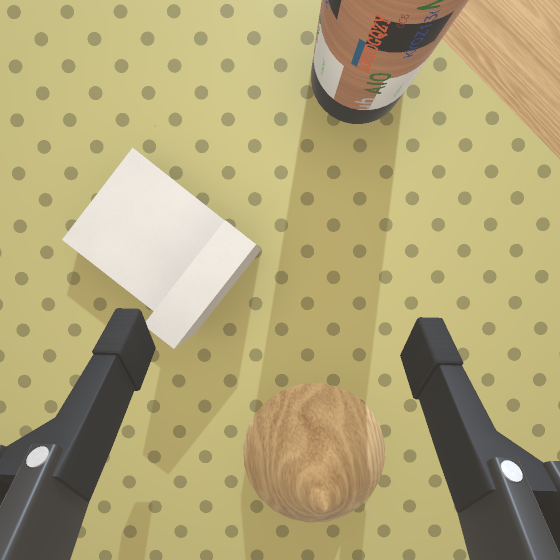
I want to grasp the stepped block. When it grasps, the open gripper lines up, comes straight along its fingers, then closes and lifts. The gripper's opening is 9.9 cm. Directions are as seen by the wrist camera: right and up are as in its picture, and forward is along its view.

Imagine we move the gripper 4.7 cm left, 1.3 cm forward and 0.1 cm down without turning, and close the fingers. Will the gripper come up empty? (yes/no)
yes
